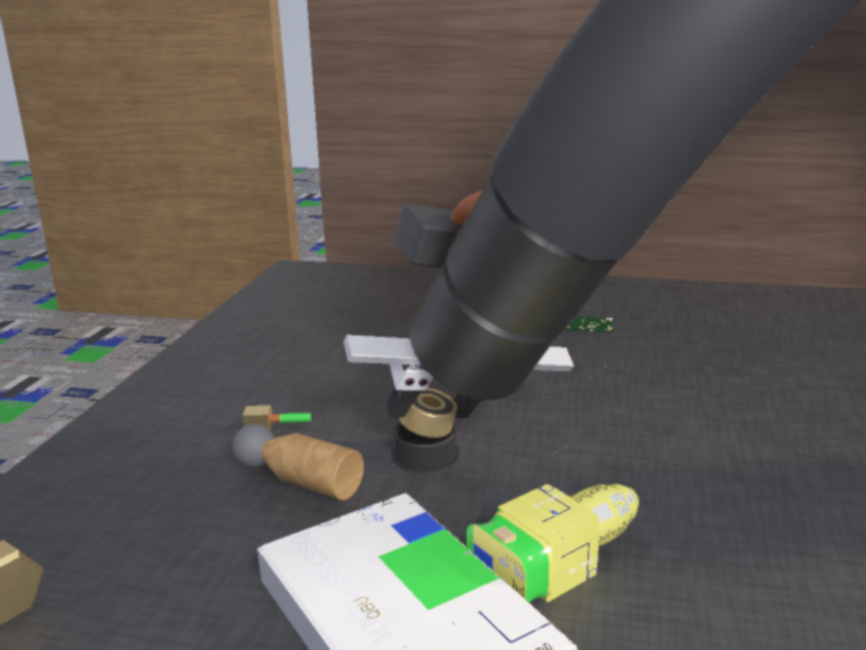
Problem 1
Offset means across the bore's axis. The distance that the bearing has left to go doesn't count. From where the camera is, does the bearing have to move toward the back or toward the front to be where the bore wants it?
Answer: front

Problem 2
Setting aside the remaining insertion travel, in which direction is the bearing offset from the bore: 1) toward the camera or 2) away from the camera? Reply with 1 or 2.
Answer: 2

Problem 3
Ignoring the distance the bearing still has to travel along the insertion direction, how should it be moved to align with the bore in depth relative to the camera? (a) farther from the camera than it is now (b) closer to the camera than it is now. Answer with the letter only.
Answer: b

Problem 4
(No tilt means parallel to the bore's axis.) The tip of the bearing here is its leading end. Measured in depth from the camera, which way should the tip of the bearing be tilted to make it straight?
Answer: Toward the camera

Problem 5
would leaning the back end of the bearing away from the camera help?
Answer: yes

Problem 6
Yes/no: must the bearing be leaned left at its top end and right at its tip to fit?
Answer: yes

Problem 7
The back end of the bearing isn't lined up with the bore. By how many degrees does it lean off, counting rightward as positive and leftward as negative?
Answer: +16°
